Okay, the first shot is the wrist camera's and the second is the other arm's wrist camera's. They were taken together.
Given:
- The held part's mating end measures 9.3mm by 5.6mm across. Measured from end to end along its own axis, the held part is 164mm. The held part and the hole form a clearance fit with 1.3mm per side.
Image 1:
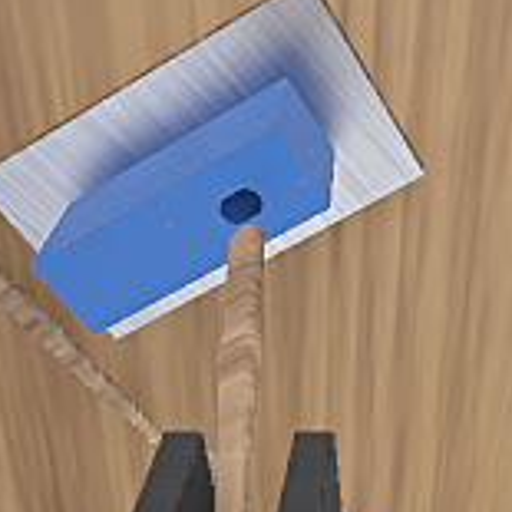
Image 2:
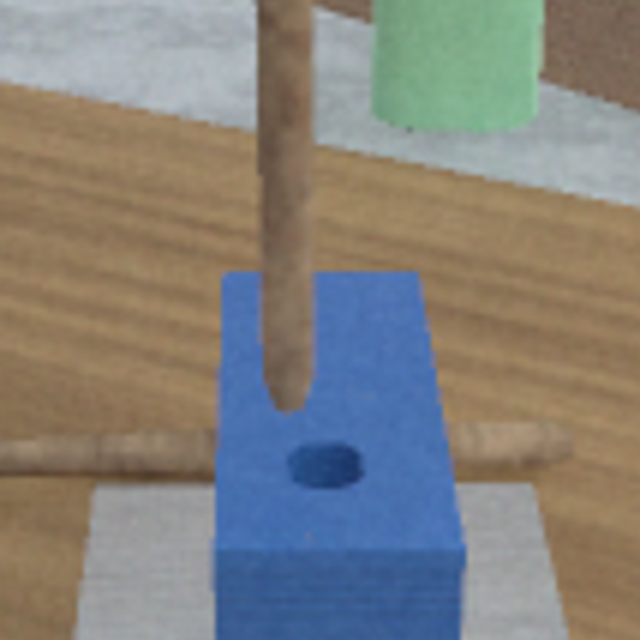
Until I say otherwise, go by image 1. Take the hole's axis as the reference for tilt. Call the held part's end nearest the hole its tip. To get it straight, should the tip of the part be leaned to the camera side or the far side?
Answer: Lean it 3° to the camera side.

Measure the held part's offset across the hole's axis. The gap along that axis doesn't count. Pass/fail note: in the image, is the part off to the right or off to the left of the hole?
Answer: Off to the right

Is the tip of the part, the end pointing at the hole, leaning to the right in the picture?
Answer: No

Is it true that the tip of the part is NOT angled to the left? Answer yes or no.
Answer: no

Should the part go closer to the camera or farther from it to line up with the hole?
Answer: Closer

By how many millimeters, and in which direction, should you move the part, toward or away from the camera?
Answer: 3 mm toward the camera
